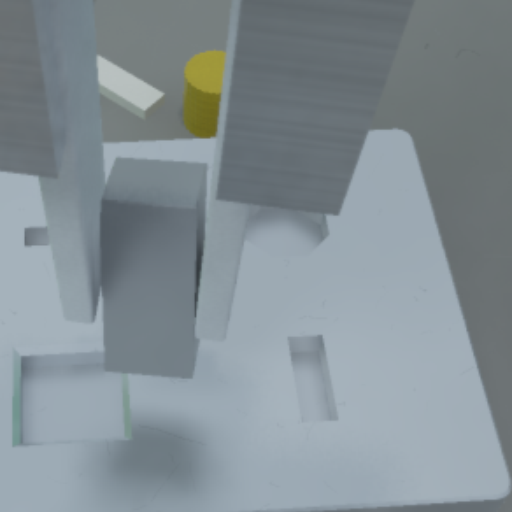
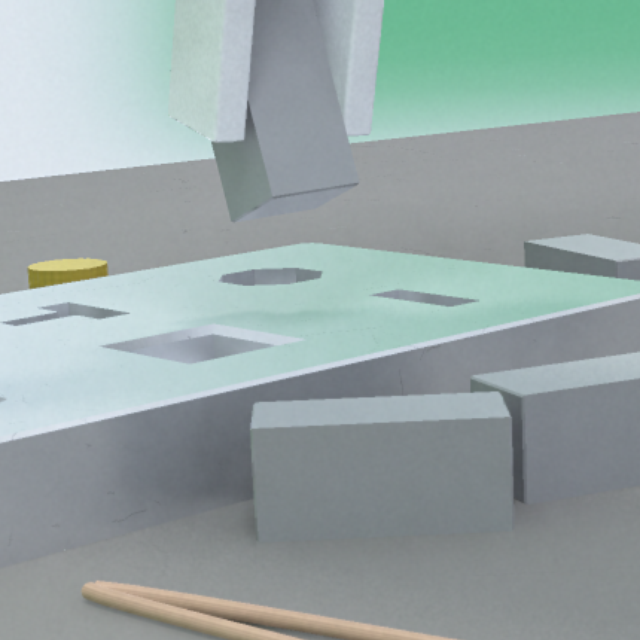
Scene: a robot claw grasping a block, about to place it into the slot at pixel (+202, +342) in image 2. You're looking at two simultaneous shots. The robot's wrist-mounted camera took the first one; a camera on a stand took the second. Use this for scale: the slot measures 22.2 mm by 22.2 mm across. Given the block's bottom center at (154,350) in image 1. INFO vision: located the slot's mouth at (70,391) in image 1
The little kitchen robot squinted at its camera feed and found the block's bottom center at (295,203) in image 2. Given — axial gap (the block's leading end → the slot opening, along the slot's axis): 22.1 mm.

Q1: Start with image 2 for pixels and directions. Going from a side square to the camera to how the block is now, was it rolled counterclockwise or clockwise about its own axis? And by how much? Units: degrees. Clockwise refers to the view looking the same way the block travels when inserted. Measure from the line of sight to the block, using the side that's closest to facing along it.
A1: counterclockwise, 29 degrees
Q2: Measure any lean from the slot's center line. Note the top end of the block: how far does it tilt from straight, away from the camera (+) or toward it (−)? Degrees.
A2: 16°
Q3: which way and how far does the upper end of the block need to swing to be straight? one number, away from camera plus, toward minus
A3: -16°
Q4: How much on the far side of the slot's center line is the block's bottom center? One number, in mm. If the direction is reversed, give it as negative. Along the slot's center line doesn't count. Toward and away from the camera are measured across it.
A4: 7.5
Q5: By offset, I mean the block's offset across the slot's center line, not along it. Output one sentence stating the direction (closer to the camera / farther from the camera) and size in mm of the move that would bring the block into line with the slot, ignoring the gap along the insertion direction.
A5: Move it 7.5 mm closer to the camera.
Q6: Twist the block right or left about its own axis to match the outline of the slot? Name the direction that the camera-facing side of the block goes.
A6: right
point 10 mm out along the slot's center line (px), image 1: (67,367)
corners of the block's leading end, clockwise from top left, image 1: (119,322), (202,329), (192,380), (104,372)
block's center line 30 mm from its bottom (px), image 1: (154,217)
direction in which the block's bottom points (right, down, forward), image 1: [-0.01, 0.81, 0.59]
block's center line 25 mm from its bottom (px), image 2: (259,65)
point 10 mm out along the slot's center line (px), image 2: (198,285)
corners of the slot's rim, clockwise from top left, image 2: (110,345), (212,325), (294,339), (191,361)
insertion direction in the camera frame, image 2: [0.04, 0.98, 0.21]
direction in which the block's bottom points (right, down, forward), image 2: [0.25, 0.97, -0.07]
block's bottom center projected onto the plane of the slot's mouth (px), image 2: (301,329)
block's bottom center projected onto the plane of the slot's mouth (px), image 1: (155,406)
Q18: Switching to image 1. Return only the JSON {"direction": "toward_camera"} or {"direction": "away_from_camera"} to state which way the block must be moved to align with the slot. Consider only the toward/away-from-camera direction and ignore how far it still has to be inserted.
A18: {"direction": "away_from_camera"}
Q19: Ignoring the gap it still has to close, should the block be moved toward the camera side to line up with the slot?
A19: No
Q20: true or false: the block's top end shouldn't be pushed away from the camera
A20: true
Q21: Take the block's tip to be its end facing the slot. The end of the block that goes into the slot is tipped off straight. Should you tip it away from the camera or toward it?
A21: away
